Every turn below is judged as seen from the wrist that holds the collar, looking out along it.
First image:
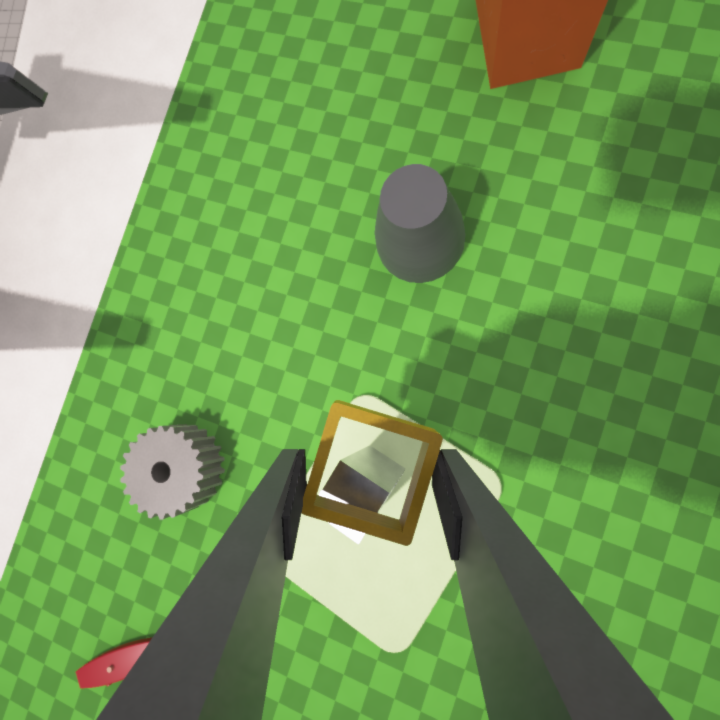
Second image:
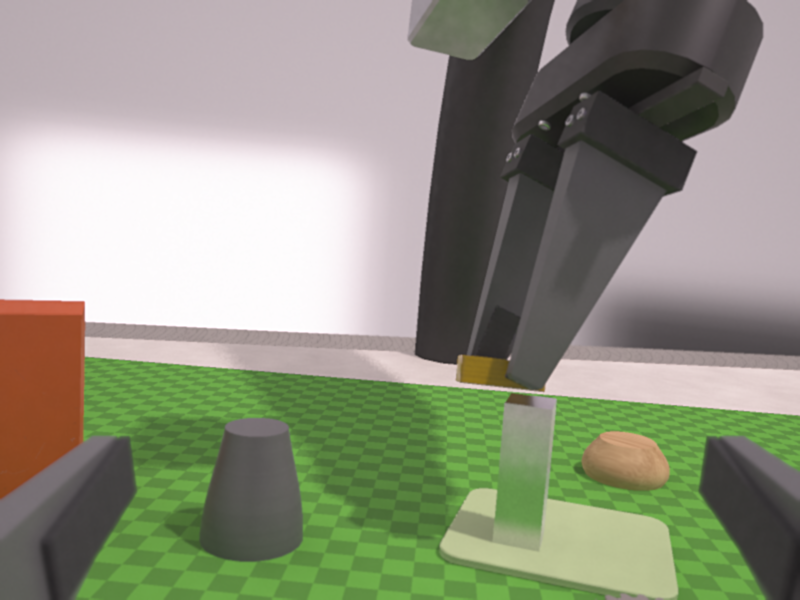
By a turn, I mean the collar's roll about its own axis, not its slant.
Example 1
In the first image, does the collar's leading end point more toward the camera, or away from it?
Away

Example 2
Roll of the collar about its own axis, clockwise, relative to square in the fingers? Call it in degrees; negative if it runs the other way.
17

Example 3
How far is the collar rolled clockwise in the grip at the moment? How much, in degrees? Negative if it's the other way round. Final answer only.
17
